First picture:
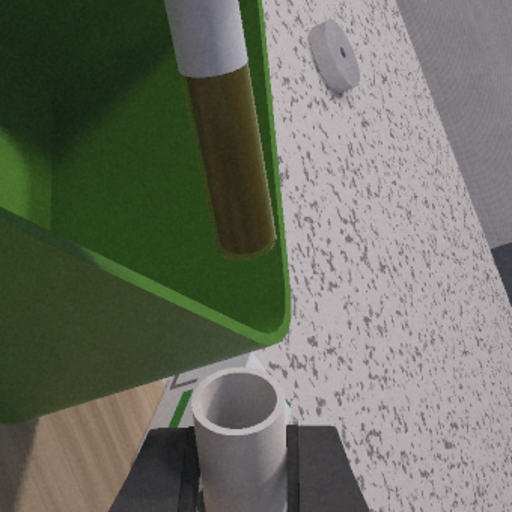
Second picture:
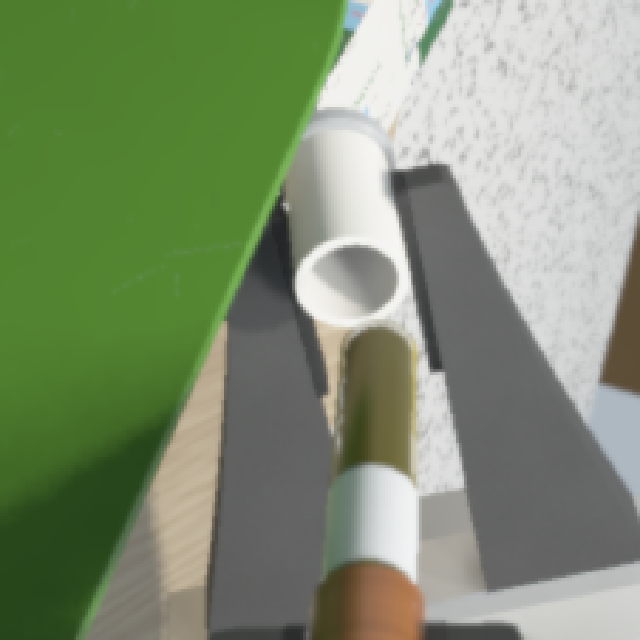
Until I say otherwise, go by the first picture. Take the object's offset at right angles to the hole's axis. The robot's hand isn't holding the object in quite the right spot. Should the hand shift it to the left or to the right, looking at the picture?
It should shift it to the left.
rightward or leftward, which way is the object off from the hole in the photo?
rightward
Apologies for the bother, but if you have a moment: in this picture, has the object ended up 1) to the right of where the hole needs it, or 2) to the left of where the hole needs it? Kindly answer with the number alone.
1
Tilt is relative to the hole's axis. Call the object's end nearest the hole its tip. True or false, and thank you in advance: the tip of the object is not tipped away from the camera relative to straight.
True
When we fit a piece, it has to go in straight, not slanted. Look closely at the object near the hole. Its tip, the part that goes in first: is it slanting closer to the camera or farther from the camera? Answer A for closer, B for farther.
A
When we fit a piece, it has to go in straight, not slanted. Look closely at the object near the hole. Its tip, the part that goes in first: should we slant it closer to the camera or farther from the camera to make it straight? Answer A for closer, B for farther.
B
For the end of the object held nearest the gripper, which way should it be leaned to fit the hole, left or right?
right
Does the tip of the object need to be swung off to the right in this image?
No.
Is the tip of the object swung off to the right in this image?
Yes.
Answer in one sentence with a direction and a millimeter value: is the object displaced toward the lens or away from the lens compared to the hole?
It is displaced 8.8 mm away from the lens.
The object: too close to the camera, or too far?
Too far
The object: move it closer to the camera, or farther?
Closer
